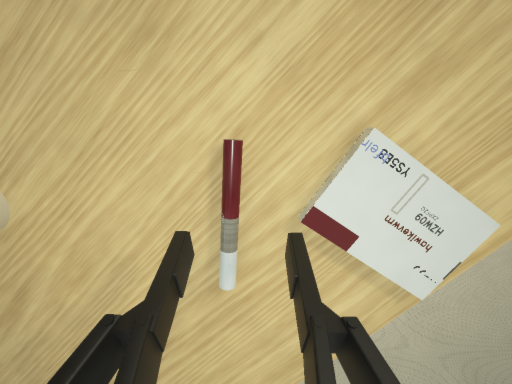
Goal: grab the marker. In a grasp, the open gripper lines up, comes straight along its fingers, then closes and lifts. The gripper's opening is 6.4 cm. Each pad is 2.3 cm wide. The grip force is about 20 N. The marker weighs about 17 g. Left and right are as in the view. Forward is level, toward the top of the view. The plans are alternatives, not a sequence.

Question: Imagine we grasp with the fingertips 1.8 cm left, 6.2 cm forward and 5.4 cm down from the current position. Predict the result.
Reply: It's held firmly, and lifts cleanly.

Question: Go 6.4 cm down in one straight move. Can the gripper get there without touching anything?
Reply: No

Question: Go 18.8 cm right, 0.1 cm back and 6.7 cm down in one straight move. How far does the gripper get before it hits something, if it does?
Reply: About 12.6 cm

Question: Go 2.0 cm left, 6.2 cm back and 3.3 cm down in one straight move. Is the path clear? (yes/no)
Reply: yes

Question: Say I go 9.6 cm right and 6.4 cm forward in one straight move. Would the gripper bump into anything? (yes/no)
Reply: no

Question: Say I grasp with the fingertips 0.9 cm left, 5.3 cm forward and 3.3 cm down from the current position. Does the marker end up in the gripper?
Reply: No
